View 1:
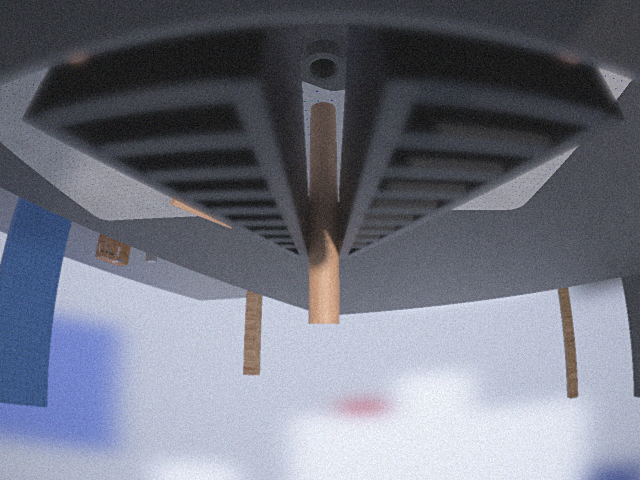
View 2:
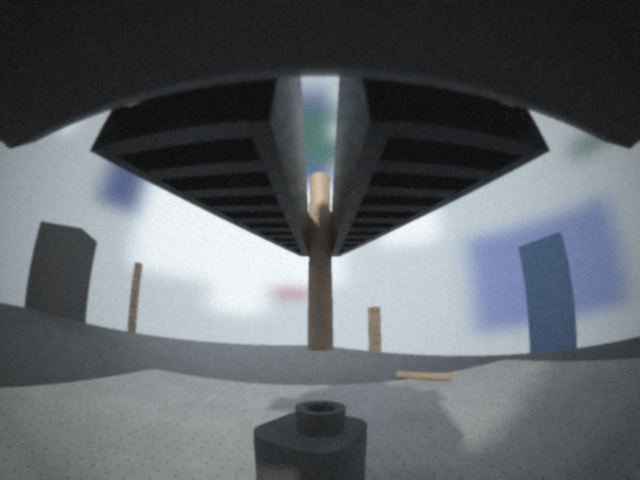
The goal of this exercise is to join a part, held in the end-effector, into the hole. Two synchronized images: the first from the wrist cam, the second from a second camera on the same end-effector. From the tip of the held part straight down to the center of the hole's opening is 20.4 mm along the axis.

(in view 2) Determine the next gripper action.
Swing the part's rear end 6 degrees toward the viewer, pivoting on its tip. Shift the part 1 mm toward the viewer. Then slide it straight in.
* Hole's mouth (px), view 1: (323, 69)
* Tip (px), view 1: (323, 109)
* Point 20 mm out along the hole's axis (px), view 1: (323, 106)
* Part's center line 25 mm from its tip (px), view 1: (323, 172)
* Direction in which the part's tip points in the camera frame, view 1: [0.00, -0.96, 0.26]
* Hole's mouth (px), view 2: (320, 406)
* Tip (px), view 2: (320, 350)
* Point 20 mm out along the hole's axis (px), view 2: (320, 352)
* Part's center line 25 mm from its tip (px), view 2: (320, 281)
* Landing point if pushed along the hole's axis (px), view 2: (320, 406)
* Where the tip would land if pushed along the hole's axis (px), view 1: (323, 71)
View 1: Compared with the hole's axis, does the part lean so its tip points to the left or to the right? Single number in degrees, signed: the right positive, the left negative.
0
